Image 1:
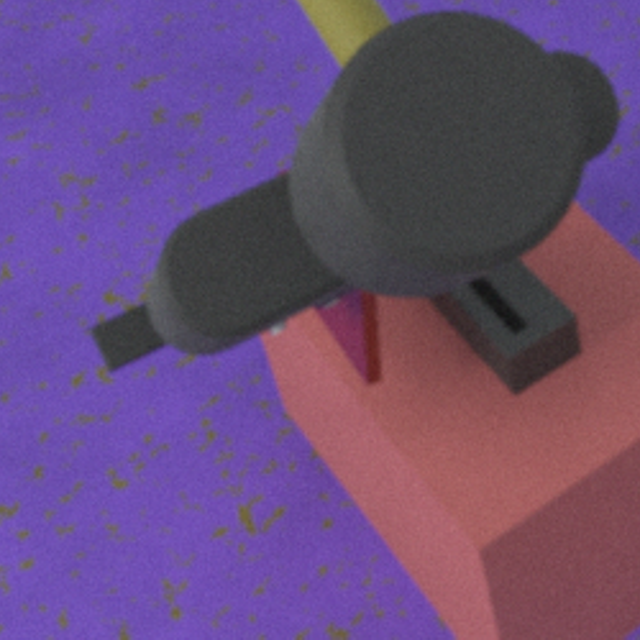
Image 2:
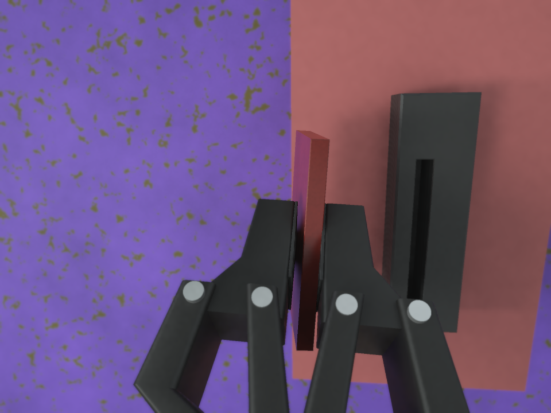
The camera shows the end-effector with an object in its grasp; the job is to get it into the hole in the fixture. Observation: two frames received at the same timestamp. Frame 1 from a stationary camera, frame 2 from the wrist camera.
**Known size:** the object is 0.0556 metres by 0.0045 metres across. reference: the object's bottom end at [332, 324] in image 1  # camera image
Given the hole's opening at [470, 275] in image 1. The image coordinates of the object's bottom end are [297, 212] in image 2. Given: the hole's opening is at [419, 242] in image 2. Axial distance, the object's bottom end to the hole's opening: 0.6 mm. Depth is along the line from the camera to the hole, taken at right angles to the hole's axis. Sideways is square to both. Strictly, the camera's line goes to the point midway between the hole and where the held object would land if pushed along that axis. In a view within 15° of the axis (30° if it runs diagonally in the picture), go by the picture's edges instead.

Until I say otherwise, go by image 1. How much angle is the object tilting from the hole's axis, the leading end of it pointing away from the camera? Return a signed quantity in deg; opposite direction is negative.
-3

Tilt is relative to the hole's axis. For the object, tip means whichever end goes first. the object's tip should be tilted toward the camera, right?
no

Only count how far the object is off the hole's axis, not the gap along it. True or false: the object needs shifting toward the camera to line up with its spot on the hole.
False

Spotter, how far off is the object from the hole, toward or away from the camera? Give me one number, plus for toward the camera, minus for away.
+4.9 mm

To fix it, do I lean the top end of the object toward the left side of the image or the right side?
Left side

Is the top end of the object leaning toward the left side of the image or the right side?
Right side

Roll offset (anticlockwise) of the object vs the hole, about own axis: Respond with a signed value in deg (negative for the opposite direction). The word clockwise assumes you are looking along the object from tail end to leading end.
-4

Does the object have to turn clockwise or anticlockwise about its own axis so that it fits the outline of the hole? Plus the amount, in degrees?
4° anticlockwise
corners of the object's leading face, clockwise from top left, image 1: [287, 271], [301, 266], [382, 381], [367, 387]
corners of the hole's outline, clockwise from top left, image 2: [416, 159], [433, 159], [421, 318], [405, 317]
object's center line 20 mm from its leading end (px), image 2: [304, 229]
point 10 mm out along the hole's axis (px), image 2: [426, 252]
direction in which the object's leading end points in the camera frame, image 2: [-0.04, -0.24, 0.97]
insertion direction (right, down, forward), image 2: [0.10, -0.23, 0.97]
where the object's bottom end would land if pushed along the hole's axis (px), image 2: [297, 212]
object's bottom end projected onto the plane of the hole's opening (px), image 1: [333, 325]
